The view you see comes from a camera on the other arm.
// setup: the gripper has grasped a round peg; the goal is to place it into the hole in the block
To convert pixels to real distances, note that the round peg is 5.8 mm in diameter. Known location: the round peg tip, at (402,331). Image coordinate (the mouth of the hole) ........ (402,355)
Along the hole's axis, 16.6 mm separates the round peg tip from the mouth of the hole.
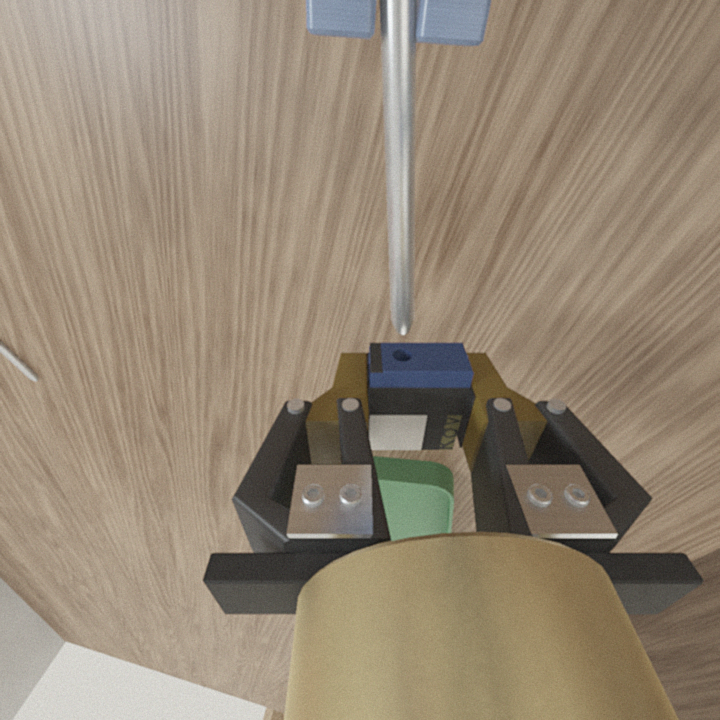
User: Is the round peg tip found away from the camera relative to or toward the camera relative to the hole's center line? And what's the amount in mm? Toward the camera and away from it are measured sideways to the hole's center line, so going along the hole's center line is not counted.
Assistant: 10 mm toward

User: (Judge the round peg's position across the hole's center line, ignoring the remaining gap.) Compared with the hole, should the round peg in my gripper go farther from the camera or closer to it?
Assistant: It should go farther from the camera.

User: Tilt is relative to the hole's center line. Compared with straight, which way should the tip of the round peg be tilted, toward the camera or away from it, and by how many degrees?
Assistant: Away from the camera, 3°
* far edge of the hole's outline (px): (402,349)
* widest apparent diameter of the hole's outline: 20 px
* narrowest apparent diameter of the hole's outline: 12 px
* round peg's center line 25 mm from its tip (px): (401,233)
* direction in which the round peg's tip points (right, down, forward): [0.08, 0.80, 0.59]
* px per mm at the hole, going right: 3.3
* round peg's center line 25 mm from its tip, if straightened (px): (411,235)
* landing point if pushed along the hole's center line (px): (398,377)
